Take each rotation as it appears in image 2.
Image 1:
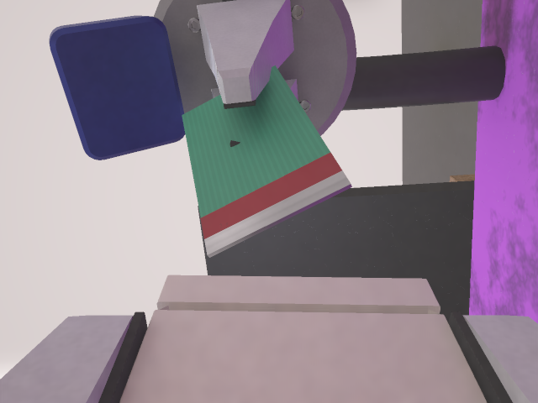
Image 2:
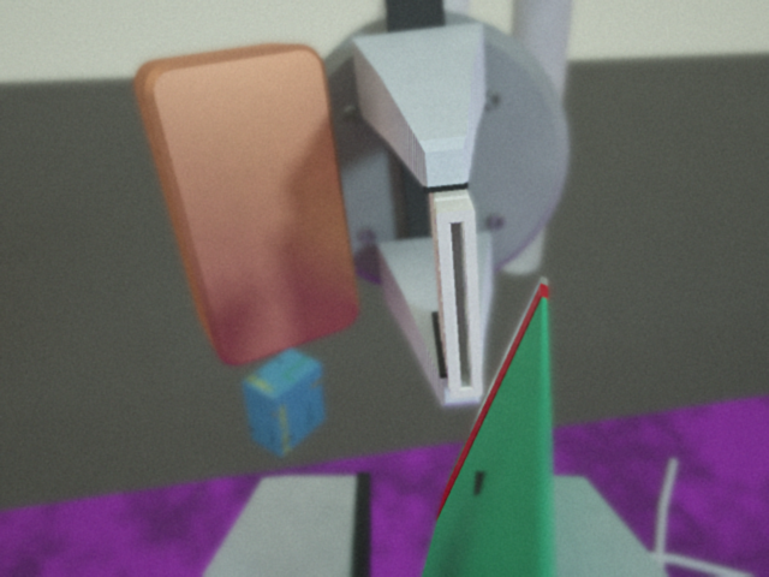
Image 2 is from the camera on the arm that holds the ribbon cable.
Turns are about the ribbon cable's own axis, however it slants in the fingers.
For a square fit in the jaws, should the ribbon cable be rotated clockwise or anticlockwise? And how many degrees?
anticlockwise, 20°

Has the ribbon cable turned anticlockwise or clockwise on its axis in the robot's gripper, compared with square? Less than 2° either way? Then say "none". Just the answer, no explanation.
clockwise

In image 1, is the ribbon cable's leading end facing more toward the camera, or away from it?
toward
